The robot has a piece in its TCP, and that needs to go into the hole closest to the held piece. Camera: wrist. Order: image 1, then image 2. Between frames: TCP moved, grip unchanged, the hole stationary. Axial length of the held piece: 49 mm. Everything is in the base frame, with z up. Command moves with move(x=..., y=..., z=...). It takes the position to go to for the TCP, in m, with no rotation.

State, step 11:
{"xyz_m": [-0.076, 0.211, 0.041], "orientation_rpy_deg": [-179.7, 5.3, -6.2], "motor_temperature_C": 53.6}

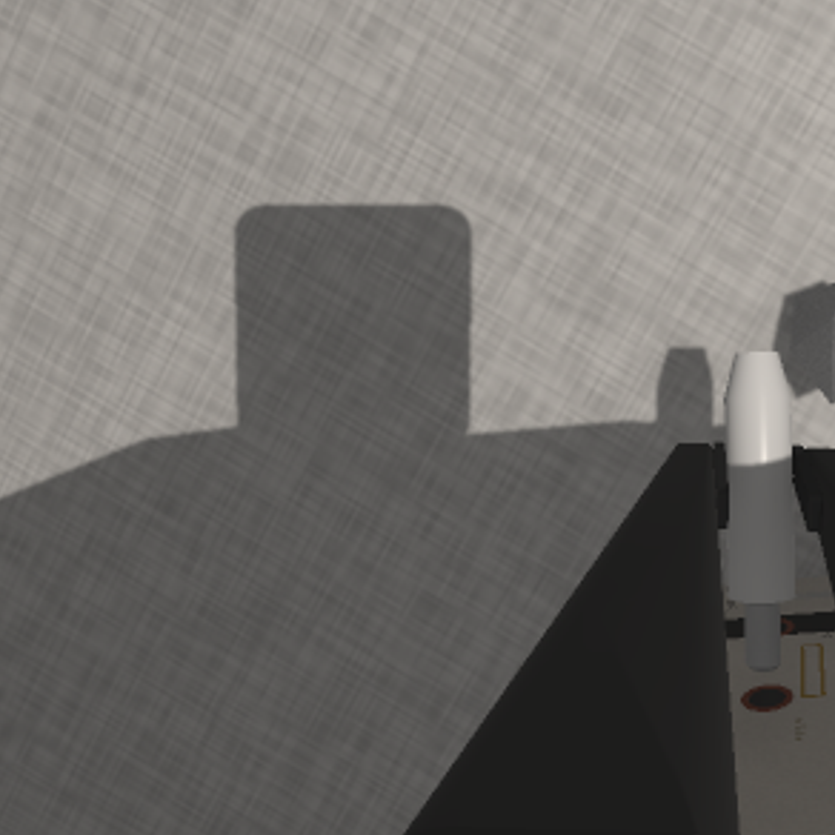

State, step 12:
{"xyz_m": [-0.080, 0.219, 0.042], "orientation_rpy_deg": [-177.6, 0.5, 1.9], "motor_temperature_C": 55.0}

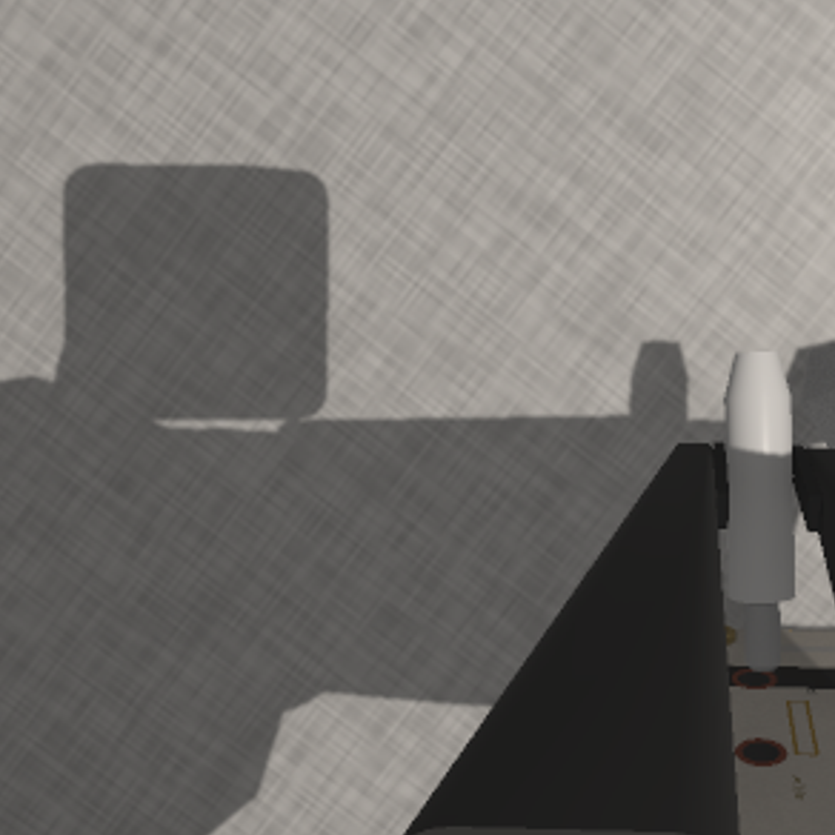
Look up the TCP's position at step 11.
[-0.076, 0.211, 0.041]
